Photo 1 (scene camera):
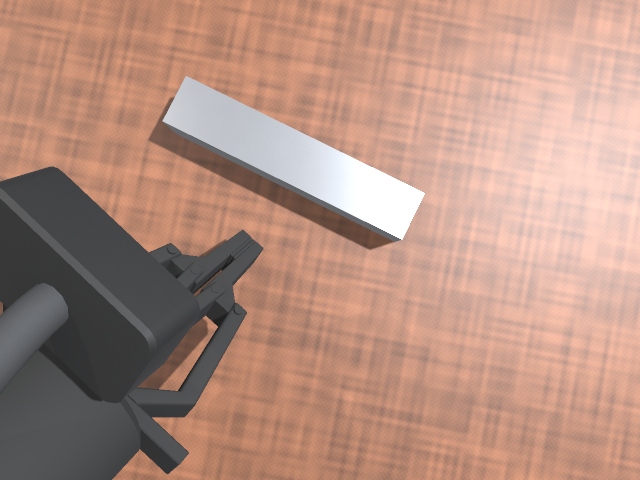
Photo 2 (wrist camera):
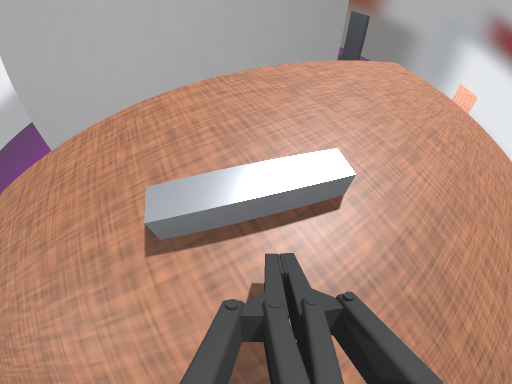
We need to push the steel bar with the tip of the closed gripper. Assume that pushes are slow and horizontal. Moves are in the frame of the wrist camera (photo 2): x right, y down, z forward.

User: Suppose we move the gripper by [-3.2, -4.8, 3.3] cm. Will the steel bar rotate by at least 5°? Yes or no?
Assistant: Yes

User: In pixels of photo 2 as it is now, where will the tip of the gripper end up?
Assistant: [227, 181]

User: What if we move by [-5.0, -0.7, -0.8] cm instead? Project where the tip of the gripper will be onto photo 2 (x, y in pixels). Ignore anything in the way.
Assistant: [184, 256]
